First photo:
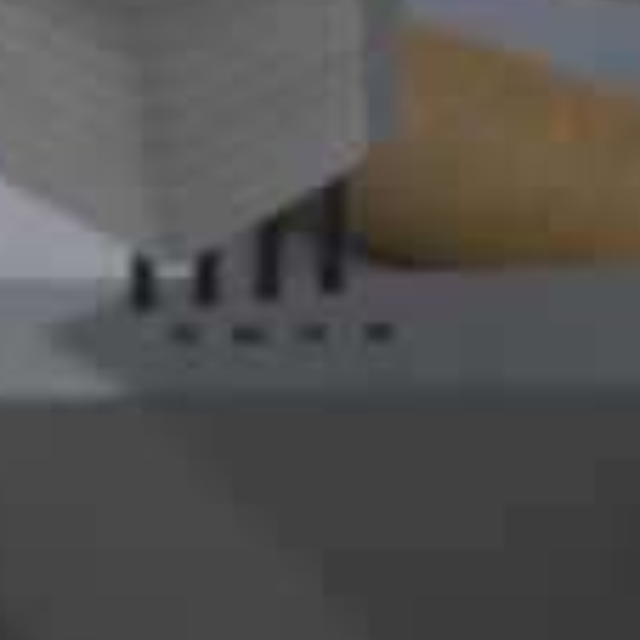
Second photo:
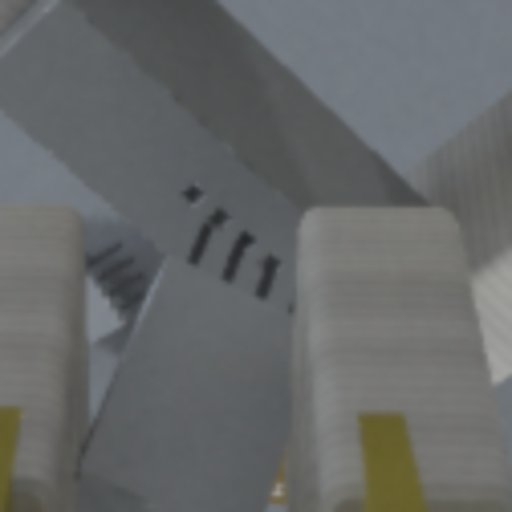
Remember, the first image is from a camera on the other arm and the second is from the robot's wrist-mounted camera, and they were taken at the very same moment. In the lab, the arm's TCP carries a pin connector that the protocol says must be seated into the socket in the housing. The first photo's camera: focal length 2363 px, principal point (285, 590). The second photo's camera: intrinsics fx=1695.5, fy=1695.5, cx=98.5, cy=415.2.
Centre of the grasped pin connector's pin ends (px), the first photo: (236, 300)
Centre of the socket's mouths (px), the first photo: (279, 332)
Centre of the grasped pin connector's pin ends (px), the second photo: (256, 253)
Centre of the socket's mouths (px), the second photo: (232, 230)
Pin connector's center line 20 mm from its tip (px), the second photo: (181, 456)
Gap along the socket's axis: 2.0 mm
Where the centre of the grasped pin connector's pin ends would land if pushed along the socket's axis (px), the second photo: (258, 236)
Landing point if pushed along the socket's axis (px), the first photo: (238, 345)
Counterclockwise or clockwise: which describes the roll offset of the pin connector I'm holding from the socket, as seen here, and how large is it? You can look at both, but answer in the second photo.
Counterclockwise, 20.9°.
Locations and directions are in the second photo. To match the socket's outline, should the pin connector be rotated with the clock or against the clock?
with
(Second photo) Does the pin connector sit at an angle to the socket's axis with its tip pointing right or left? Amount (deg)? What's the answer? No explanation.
Right, 7.6°
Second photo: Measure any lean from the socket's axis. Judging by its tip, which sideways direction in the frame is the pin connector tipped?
Right
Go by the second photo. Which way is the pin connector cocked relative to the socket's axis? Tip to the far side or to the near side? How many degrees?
Near side, 4.6°
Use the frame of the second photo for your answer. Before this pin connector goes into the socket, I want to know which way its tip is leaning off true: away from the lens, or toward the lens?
Toward the lens
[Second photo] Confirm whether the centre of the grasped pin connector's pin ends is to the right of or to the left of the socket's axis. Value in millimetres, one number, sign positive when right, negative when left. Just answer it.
1.9
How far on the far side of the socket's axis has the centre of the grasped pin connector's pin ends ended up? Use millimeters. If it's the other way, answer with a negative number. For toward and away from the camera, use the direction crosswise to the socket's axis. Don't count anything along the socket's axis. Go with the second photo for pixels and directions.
0.2
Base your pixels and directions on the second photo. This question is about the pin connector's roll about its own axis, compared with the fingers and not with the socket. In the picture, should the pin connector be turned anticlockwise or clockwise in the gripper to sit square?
anticlockwise
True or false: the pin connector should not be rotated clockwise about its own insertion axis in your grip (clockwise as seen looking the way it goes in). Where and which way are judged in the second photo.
True
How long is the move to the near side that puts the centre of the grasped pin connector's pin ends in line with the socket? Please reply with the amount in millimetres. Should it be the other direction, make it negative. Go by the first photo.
-0.9
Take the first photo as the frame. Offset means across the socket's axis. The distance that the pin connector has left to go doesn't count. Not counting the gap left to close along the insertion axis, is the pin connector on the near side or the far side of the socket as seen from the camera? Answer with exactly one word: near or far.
near
